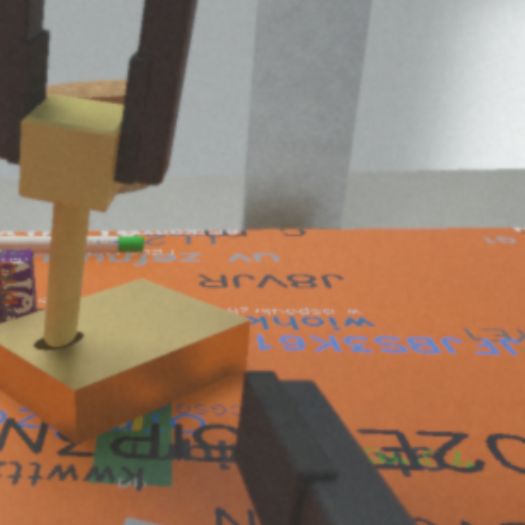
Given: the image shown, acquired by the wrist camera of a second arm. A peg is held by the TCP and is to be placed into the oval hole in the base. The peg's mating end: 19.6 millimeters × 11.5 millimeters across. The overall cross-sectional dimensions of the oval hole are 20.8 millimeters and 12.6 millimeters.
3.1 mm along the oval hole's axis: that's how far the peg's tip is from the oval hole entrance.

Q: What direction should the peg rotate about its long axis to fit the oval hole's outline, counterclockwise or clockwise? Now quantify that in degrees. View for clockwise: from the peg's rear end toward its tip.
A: Clockwise, 38°

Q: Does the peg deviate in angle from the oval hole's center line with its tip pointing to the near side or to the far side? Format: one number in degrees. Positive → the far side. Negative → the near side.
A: 10

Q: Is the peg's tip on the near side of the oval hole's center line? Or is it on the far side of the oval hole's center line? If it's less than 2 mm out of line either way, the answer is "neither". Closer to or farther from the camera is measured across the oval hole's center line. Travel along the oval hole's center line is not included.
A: neither

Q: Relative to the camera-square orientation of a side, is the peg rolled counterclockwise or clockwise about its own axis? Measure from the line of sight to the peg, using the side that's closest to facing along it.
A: Clockwise

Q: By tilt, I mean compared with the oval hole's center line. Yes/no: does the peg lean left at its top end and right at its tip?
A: no

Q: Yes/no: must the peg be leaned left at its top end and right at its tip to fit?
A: yes
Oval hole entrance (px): (59, 340)
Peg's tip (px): (60, 331)
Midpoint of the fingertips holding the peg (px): (76, 163)
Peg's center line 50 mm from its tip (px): (72, 201)
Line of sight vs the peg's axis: 56°
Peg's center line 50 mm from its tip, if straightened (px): (53, 193)
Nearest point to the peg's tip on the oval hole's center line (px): (58, 332)
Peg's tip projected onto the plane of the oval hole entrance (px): (61, 339)
